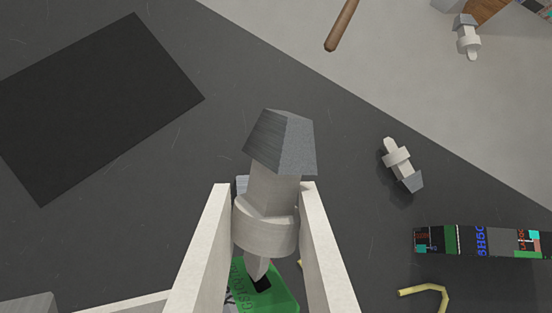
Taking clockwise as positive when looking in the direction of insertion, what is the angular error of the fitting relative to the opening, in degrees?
-10°
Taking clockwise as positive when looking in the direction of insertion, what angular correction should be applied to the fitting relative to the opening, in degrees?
10°
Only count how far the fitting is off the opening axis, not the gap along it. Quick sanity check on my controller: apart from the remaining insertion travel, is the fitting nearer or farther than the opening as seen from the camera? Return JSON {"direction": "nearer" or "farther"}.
{"direction": "nearer"}
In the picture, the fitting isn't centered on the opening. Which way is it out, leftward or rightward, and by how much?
Leftward, 2.0 mm
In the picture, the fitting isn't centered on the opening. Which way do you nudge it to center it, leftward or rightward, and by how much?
Rightward, 2.0 mm
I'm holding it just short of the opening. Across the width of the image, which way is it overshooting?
To the left.
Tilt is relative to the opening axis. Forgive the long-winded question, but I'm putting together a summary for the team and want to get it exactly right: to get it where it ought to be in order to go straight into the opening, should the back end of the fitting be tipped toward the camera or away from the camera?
Toward
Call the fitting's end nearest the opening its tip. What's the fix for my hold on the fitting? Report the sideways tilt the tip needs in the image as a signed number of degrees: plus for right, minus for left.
7°
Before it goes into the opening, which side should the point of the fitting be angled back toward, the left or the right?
It should be angled back toward the right.
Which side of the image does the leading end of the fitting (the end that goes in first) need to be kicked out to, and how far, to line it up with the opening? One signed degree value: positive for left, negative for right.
-7°
